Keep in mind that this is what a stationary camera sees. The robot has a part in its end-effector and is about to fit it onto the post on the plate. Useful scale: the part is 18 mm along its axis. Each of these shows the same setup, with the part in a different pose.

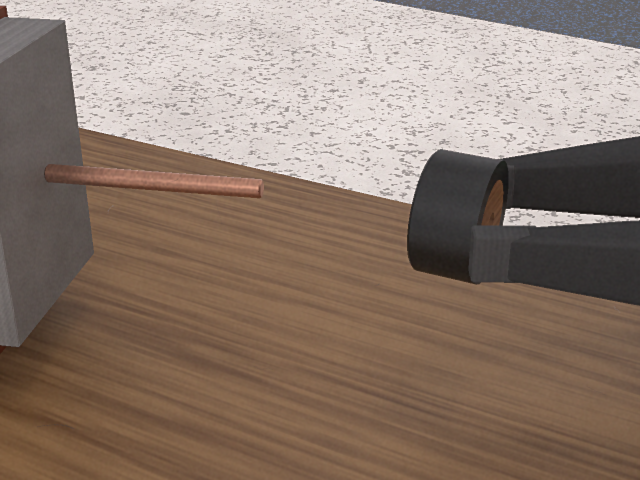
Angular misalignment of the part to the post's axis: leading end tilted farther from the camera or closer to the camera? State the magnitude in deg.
13° farther
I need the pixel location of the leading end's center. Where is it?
(427, 209)

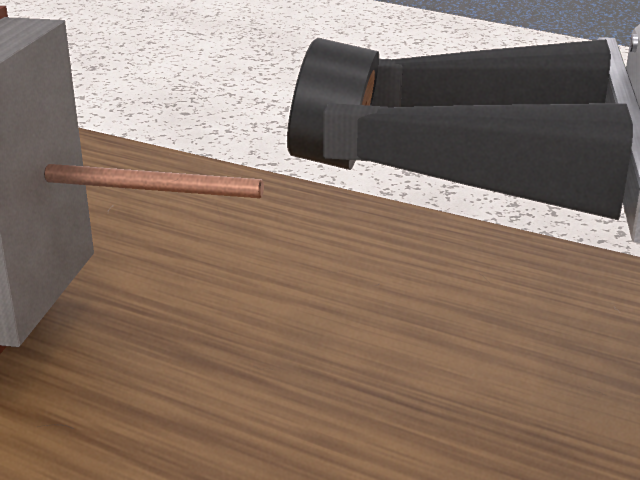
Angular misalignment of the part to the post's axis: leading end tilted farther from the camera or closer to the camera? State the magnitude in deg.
1° closer
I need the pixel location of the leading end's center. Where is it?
(302, 96)

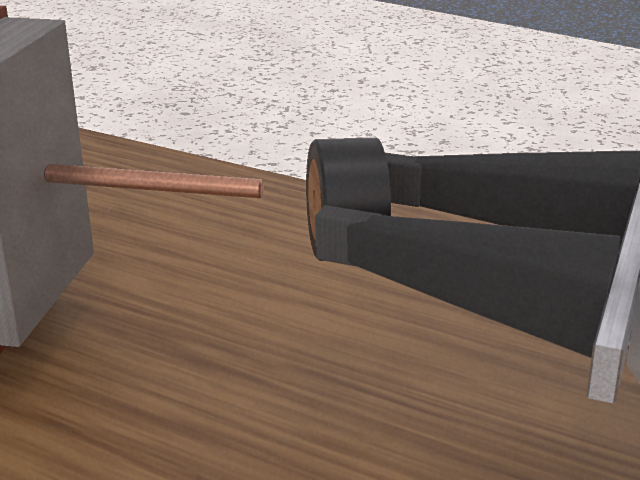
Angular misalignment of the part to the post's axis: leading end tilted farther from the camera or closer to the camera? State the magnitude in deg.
18° closer
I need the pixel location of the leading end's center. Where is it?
(314, 200)

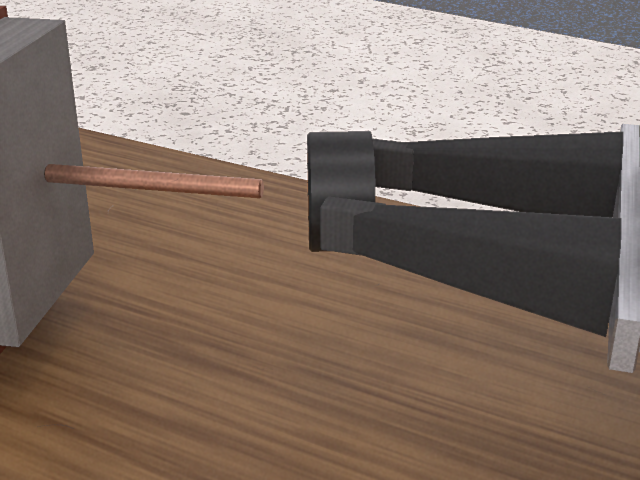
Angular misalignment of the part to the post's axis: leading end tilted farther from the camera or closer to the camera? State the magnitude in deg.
10° closer
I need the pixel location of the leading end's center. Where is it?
(307, 192)

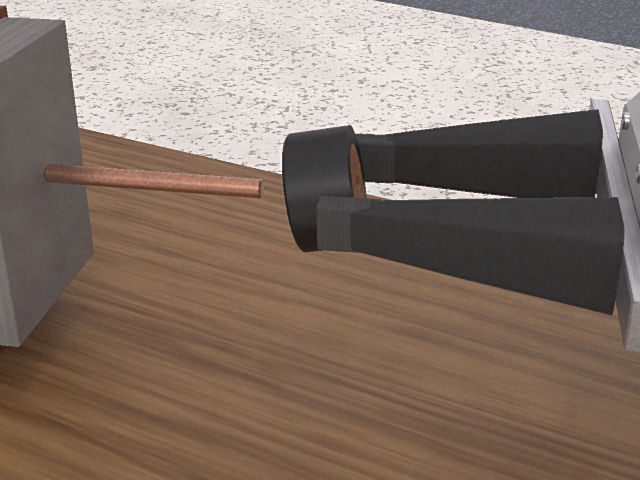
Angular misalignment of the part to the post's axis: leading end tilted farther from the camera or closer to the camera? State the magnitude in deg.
1° farther
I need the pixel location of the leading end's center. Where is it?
(295, 193)

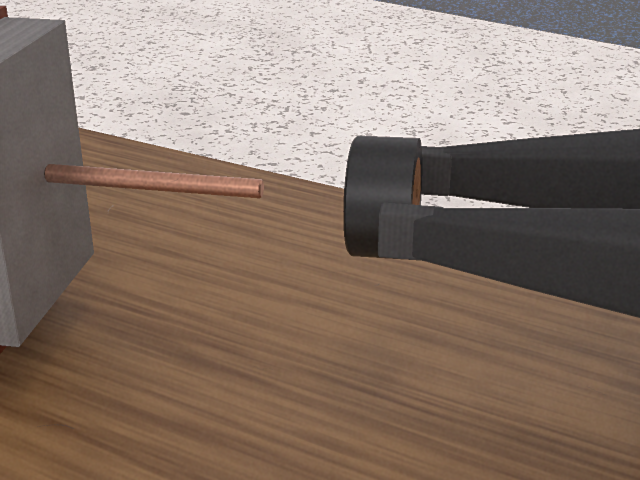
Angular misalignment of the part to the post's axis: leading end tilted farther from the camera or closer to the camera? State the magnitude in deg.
2° farther
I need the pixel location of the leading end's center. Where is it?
(352, 195)

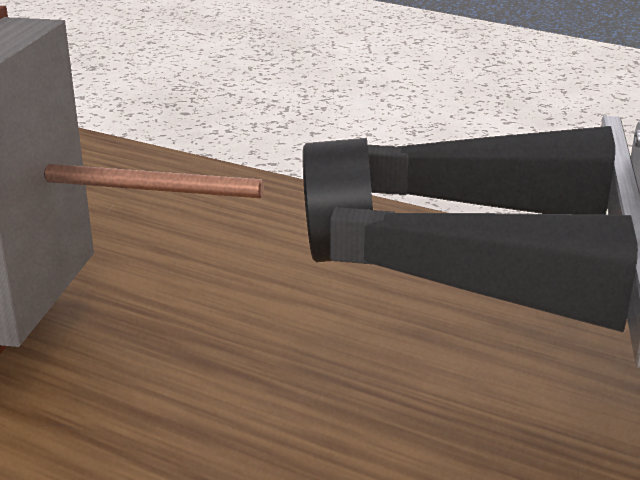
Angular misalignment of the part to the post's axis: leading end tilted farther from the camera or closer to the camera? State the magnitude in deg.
6° closer
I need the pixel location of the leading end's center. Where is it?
(308, 202)

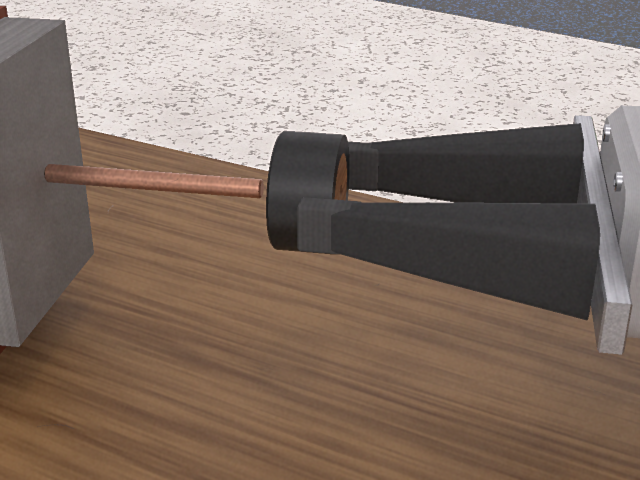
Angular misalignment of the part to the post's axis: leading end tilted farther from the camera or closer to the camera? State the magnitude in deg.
0°
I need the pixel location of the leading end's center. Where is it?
(278, 190)
